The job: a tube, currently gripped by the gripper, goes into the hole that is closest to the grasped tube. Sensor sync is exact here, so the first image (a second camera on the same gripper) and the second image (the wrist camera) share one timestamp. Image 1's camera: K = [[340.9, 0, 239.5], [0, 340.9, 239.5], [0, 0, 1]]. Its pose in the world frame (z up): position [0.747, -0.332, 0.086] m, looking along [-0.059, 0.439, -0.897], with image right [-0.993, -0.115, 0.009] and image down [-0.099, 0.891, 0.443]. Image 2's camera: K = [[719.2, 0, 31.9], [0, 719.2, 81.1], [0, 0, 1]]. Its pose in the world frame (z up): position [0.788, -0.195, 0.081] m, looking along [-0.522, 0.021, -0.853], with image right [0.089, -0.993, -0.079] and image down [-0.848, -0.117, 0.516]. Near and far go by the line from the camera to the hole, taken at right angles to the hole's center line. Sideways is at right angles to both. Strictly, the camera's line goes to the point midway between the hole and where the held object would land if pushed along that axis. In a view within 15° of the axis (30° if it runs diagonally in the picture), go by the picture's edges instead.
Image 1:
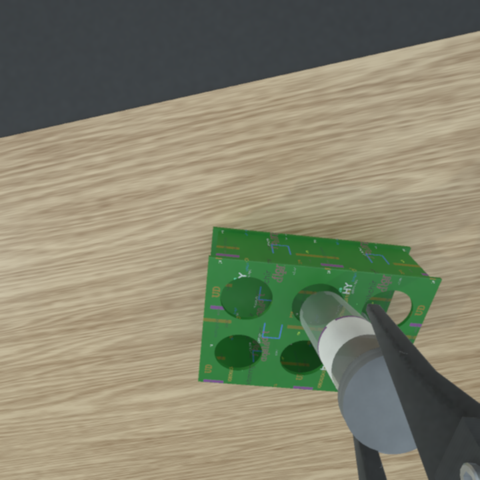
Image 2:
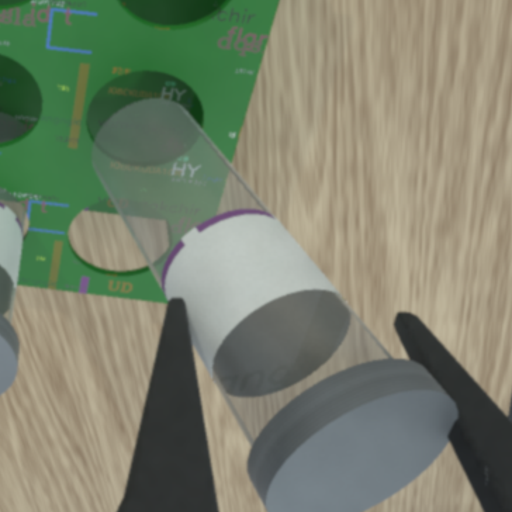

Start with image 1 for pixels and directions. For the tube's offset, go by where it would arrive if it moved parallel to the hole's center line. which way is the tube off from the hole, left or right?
right

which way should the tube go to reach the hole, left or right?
left

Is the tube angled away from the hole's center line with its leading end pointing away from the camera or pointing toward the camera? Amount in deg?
away, 19°

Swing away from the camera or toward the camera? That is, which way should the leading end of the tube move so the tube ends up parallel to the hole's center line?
toward

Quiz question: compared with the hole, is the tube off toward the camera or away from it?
Away from it
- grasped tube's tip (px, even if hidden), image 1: (323, 314)
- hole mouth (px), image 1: (317, 305)
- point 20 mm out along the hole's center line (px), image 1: (326, 329)
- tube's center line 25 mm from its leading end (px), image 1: (337, 331)
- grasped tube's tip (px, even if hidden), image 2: (141, 142)
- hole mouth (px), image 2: (144, 120)
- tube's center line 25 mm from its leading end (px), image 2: (187, 208)
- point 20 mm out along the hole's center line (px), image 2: (149, 170)
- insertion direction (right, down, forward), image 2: [0.08, -0.52, 0.85]
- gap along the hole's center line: 7 mm
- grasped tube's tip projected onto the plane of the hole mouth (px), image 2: (140, 127)
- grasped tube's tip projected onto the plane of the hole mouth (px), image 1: (320, 306)

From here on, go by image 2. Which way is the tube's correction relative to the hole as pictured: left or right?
Right

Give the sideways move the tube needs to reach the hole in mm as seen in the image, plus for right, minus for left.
+1 mm

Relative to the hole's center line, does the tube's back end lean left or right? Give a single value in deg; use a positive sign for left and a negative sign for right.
-20
